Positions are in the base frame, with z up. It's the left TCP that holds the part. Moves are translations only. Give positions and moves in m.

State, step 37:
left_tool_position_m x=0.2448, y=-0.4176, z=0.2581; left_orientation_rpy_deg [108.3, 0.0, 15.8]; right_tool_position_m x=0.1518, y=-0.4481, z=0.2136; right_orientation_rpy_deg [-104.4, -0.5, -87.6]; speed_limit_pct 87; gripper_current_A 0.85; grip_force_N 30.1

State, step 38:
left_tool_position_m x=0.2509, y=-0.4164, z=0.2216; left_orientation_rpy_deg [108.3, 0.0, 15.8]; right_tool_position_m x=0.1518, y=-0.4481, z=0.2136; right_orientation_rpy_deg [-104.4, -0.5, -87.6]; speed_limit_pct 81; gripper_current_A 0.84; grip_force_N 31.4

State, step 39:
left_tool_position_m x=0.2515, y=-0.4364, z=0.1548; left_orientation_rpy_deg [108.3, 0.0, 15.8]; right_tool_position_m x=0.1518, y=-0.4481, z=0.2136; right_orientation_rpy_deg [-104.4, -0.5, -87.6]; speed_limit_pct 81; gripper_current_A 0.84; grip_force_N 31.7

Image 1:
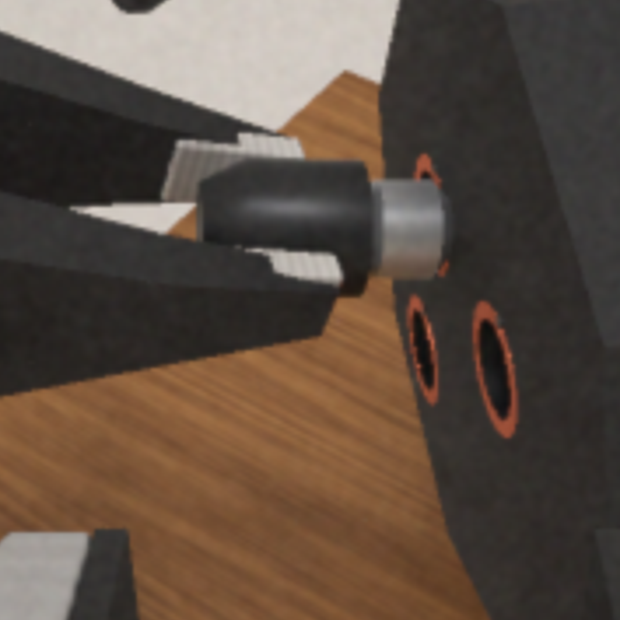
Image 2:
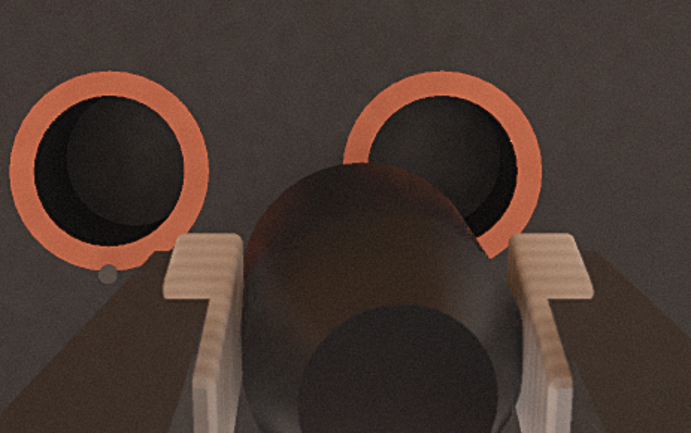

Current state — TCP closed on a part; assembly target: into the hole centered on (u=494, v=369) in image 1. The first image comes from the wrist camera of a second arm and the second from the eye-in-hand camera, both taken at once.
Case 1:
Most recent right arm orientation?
[-104.4, -0.5, -87.6]
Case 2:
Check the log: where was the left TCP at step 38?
x=0.2509, y=-0.4164, z=0.2216
